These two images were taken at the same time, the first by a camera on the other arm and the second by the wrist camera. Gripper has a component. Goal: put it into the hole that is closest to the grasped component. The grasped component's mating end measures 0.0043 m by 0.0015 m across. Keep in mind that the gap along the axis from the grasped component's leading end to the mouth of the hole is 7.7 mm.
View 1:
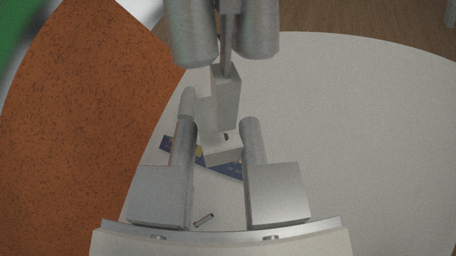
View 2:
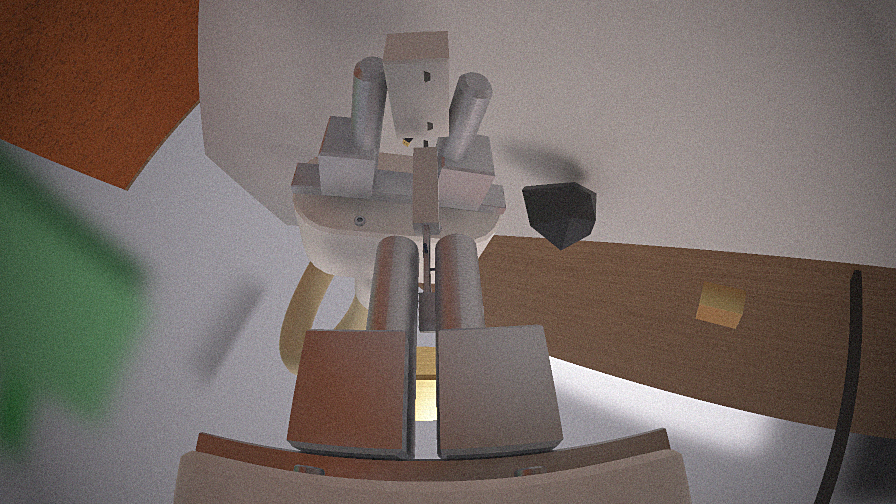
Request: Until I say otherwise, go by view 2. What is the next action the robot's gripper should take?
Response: Swing the component's rear end 2.6° toward the camera, pivoting on its tip. Move the component 1.4 mm right. Then slide it straight in.
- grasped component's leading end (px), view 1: (223, 127)
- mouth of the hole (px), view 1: (226, 136)
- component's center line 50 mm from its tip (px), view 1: (226, 14)
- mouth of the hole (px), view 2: (430, 126)
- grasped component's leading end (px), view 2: (426, 143)
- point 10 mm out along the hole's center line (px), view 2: (430, 148)
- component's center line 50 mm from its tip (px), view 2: (427, 290)
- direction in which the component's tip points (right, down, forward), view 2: [-0.03, -0.95, 0.32]
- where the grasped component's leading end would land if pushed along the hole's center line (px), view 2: (426, 126)
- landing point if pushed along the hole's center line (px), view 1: (223, 137)
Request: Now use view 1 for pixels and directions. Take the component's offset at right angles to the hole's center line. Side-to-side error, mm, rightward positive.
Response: -1.4 mm
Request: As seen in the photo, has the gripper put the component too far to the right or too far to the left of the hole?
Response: It has put it too far to the left.
